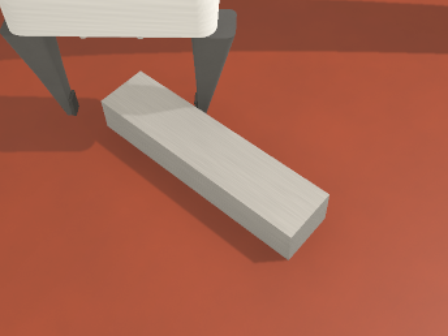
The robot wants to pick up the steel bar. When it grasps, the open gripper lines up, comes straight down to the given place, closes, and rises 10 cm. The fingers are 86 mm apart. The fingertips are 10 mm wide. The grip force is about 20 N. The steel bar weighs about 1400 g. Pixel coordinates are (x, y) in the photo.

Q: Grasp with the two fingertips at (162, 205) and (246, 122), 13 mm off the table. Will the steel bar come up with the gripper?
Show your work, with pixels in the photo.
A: Way in: clear.
The fingers overlap it by 15 mm from their tips.
Width at the pads: 38 mm
Once gripped, the pads press on it head-on.
Weight: about 1400 g
Center of mass: (207, 156), 2 mm horizontally from the middle of where it's gripped
The pads can hold that.
Answer: Yes
